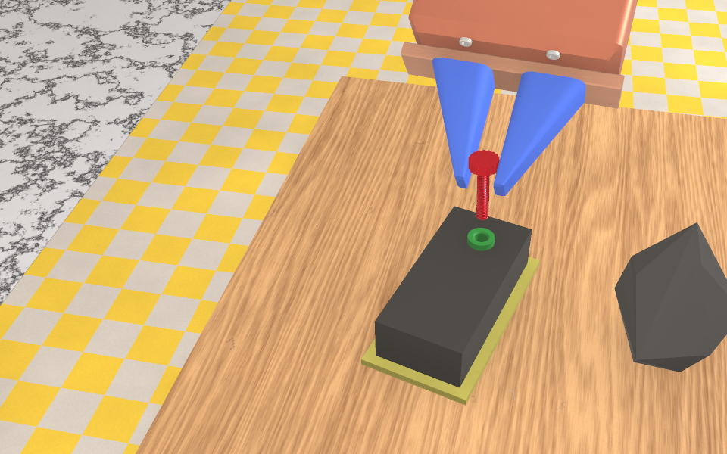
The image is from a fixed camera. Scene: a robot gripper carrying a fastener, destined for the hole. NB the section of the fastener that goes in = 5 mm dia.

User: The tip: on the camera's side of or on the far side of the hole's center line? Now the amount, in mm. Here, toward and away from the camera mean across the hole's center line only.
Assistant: far side, 3 mm

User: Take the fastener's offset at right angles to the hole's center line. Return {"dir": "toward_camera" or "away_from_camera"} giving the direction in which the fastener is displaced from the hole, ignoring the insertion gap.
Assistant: {"dir": "away_from_camera"}

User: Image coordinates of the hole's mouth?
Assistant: [481, 236]

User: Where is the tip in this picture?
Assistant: [482, 216]

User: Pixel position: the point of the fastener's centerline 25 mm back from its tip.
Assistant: [483, 166]

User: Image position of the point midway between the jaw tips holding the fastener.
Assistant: [479, 187]

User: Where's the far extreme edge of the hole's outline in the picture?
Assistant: [481, 232]

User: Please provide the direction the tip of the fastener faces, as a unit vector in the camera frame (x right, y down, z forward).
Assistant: [0.07, 0.77, 0.64]

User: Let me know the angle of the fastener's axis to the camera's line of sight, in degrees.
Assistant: 51 degrees

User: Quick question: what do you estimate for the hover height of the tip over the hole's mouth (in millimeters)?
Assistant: 8 mm

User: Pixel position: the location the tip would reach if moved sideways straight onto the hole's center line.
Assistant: [482, 221]

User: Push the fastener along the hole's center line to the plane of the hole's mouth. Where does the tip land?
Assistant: [481, 231]
